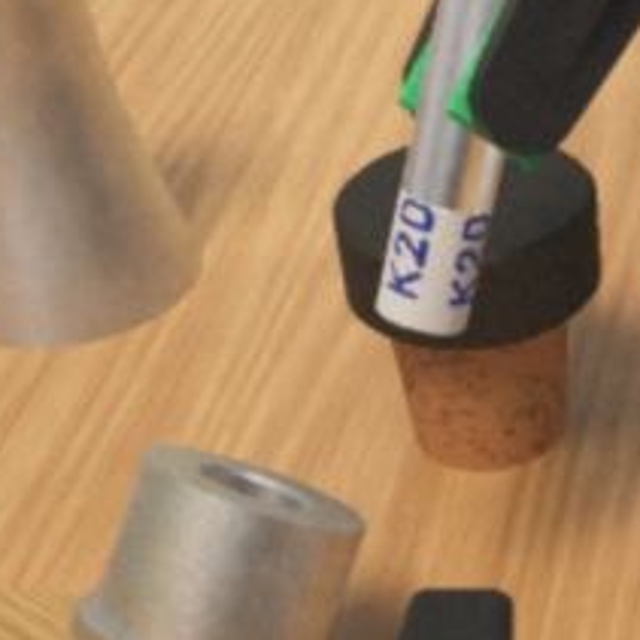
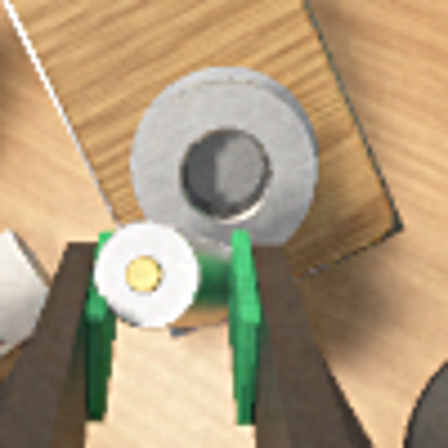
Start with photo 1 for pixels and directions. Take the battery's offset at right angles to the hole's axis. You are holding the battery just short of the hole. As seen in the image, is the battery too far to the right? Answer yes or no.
Yes

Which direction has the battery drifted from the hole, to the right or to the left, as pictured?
It has drifted to the right.

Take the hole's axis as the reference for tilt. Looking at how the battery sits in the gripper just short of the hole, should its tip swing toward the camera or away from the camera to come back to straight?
Its tip should swing 13° toward the camera.

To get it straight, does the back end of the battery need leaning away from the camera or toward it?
Away from the camera

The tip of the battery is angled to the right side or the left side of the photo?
It is angled to the right side.

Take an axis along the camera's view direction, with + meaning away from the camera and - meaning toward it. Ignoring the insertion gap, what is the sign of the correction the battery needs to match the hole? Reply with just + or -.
-
